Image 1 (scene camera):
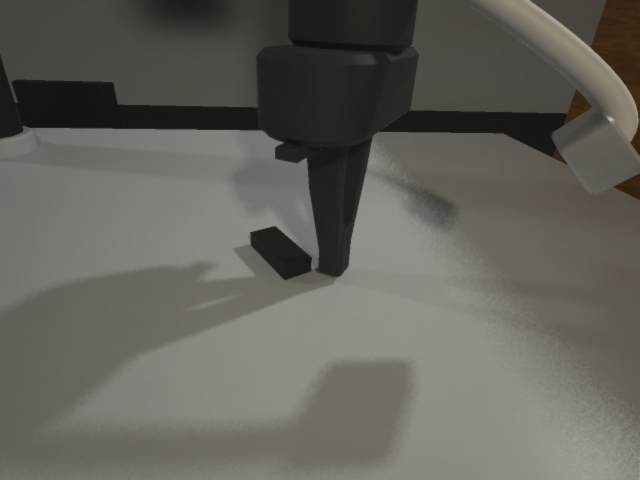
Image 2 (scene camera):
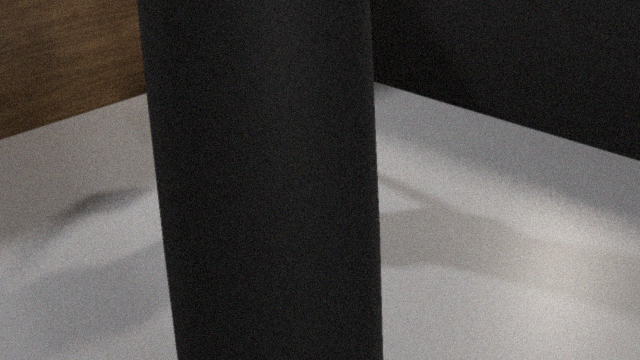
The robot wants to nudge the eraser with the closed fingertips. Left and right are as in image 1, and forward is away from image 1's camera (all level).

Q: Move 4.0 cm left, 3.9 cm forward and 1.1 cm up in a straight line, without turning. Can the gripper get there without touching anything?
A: No
